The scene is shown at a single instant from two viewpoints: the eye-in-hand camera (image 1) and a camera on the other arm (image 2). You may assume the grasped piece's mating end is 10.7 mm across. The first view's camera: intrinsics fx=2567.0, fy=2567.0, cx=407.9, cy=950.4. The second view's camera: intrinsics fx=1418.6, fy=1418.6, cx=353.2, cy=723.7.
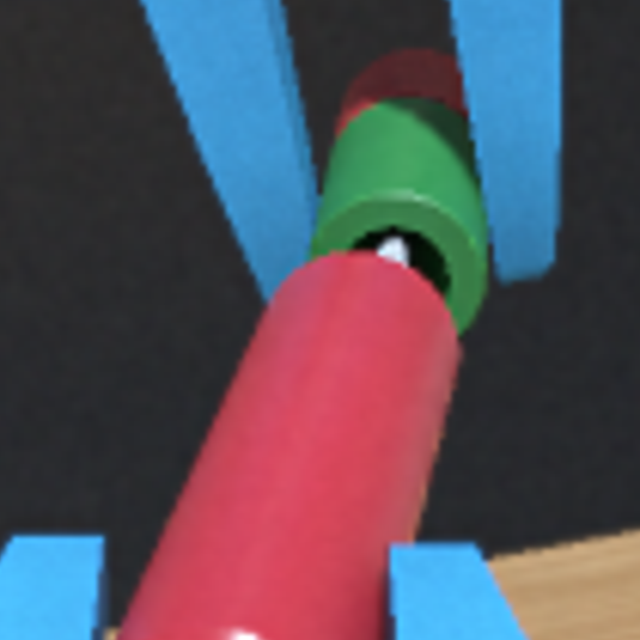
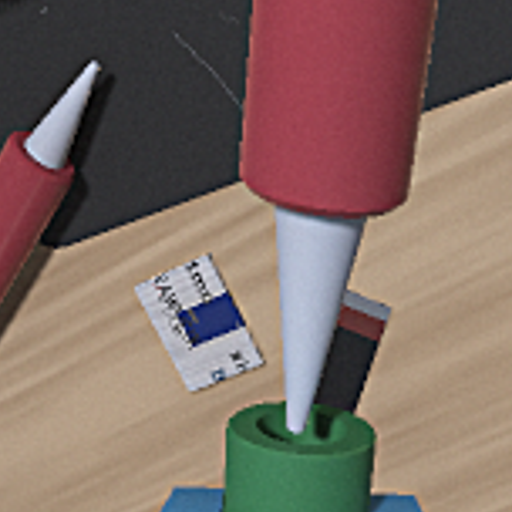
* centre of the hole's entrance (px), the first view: [394, 280]
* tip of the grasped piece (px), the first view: [394, 250]
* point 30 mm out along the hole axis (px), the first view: [374, 407]
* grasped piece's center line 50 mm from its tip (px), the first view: [326, 441]
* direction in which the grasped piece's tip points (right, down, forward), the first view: [0.11, -0.55, 0.83]
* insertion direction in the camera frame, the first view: [0.06, -0.60, 0.80]
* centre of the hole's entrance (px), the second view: [302, 427]
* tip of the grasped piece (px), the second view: [296, 428]
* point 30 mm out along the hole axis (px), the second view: [320, 167]
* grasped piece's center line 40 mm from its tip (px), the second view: [337, 68]
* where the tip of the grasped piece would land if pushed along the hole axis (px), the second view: [295, 437]
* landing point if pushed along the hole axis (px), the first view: [395, 246]
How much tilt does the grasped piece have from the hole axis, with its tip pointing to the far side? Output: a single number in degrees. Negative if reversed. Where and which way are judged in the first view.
+3
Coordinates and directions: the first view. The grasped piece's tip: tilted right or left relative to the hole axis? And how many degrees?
right, 3 deg
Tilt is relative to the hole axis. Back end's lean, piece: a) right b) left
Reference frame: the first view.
b
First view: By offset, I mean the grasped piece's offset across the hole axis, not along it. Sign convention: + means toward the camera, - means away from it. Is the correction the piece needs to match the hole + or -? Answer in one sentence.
The correction is -.
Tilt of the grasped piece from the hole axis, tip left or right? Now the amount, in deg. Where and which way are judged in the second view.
left, 2 deg
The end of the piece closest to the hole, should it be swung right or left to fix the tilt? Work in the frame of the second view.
It should be swung right.
